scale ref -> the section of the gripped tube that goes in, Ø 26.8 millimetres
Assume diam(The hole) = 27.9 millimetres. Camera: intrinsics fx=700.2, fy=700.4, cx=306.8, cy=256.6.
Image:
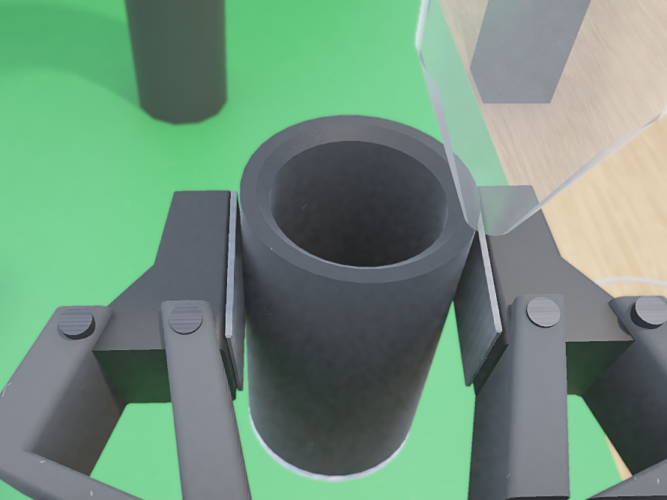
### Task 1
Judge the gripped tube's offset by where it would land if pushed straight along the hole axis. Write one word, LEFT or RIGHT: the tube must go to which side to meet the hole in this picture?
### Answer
LEFT
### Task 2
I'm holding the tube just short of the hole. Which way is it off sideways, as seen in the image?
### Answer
Right.
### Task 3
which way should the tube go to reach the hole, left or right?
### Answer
left
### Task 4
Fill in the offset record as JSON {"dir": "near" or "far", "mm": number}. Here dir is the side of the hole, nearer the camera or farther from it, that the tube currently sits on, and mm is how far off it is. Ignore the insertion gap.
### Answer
{"dir": "near", "mm": 10.9}
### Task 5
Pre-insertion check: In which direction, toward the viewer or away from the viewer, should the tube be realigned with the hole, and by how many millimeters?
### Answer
Away from the viewer, 10.9 mm
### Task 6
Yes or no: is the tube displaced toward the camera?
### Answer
Yes
